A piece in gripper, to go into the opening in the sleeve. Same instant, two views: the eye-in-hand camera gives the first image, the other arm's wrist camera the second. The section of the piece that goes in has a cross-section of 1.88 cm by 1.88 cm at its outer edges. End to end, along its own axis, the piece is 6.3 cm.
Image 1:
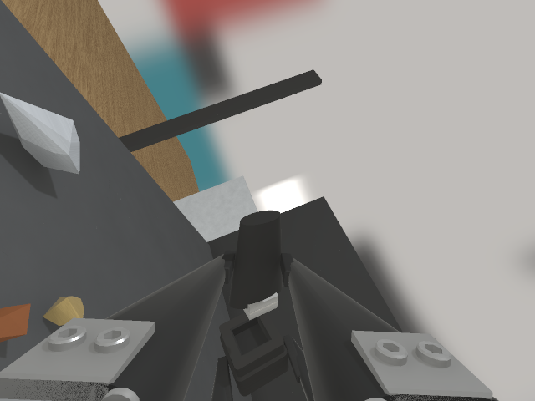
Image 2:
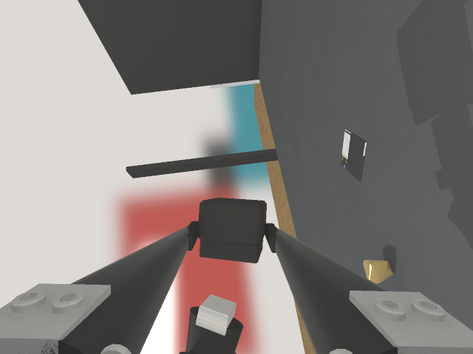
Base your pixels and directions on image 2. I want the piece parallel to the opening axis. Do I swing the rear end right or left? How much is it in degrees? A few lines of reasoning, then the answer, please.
Tip at (218, 304)
20 mm back along its center line: (212, 335)
If it were straight, that would be at (217, 336)
The difference has a component of 5.1 px left
At about 1.6 px/mm, that's 5.1 / 1.6 = 3.2 mm
Its rear end leans asin(3.2 / 20) = 9° that way, so its tip points right
So: Right, 9°

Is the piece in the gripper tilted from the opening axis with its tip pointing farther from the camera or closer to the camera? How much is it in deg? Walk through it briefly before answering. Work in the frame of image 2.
Tip at (218, 304)
20 mm back along its center line: (212, 335)
If it were straight, that would be at (217, 336)
The difference has a component of 0.2 px closer to the camera
At about 1.03 px/mm, that's 0.2 / 1.03 = 0.2 mm
Its rear end leans asin(0.2 / 20) = 1° that way, so its tip points farther from the camera
So: Farther, 1°

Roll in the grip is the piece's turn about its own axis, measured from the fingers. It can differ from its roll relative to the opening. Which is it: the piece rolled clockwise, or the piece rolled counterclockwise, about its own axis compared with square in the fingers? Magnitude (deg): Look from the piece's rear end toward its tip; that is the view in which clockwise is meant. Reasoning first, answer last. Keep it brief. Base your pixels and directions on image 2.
Across its tip, its midline runs from (205, 299) to (232, 308)
Square in the fingers, that would run from (205, 303) to (232, 305)
So it's rolled about 31° counterclockwise
So: Counterclockwise, 31°

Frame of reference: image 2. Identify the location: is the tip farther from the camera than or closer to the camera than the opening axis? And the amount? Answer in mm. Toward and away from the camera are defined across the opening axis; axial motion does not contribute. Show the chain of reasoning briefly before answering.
Image 2: tip at (218, 304), opening at (233, 251)
Image 1: tip at (256, 303), opening at (250, 334)
Let g be the gap along the axis, d the offset away from image 2's camera, and s the offset to the right in image 2
s ≈ -7.5 mm
In image 2 it looks 31.9 mm out along the axis: 0.96 g - 0.28 d - 0.01 s = 31.9
In image 1 it looks 15.8 mm out along the axis: 0.55 g + 0.83 d = 15.8
Solving: g = 32.4 mm, d = -2.5 mm
So: Closer, 2.5 mm
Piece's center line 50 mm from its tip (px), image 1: (259, 238)
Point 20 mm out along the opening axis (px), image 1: (246, 315)
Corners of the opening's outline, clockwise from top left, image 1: (231, 329), (257, 316), (269, 339), (242, 354)
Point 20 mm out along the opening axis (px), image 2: (231, 283)
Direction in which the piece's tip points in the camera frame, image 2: [0.21, -0.98, 0.04]
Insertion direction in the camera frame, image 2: [0.05, -1.00, 0.02]
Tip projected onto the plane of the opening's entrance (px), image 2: (221, 252)
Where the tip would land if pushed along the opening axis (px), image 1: (261, 334)

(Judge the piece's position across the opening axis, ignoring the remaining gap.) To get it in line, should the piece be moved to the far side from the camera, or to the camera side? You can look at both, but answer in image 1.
To the far side from the camera, 2.3 mm.

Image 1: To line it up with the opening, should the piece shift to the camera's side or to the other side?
the other side
